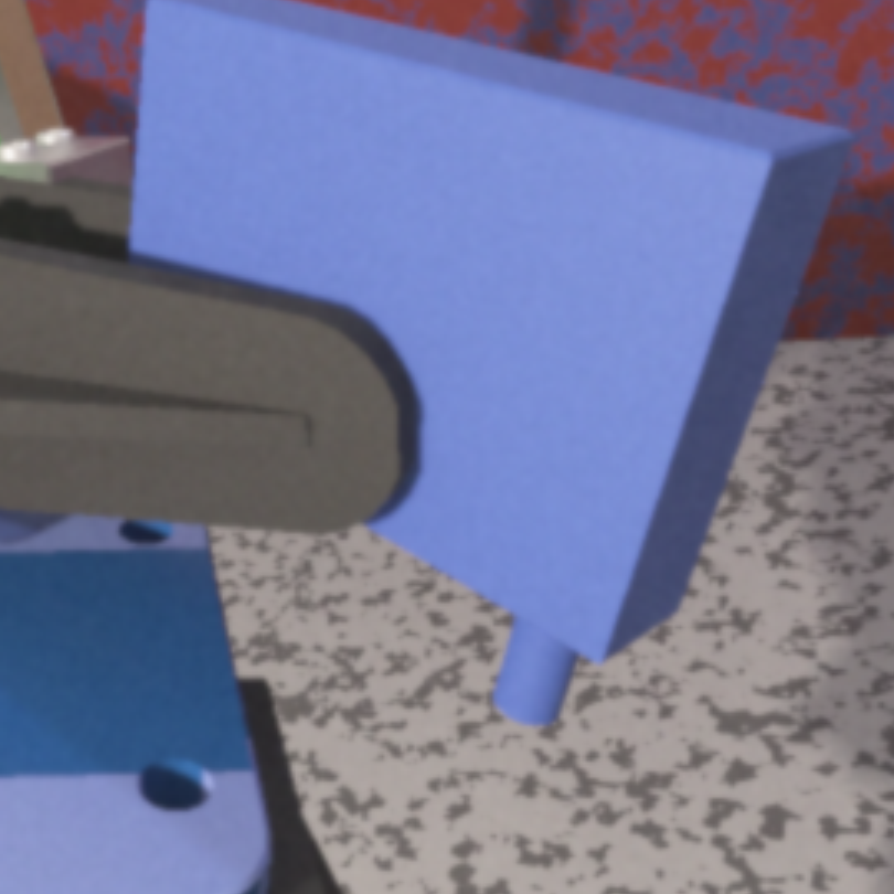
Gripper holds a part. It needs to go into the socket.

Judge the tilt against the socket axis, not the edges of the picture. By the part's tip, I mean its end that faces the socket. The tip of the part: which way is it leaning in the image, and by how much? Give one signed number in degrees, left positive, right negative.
4°
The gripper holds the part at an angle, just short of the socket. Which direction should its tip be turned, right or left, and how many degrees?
Right, 4 degrees
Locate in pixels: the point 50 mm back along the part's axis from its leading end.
(436, 88)
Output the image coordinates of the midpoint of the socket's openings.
(158, 637)
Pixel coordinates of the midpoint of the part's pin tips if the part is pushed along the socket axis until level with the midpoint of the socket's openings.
(336, 634)
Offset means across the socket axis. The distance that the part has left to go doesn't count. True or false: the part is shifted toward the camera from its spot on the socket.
False
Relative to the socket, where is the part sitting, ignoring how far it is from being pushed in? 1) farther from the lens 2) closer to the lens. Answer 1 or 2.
1
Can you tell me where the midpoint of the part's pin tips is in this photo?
(340, 588)
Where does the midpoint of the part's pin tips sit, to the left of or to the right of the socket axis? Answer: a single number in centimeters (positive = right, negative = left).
+1.83
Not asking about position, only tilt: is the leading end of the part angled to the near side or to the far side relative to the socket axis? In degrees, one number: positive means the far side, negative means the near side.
+2
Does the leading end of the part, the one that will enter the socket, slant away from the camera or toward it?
away
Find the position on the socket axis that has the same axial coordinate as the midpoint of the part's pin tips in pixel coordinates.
(158, 591)
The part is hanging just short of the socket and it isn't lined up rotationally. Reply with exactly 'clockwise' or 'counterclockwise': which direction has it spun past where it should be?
counterclockwise
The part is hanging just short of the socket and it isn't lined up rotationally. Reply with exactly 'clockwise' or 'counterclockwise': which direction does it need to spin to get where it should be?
clockwise
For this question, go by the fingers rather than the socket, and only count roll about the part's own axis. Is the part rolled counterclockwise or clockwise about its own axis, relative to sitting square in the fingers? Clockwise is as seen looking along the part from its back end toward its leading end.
clockwise
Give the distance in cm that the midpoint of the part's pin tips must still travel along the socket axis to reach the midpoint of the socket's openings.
0.58 cm
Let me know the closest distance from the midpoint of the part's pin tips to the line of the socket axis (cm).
1.86 cm
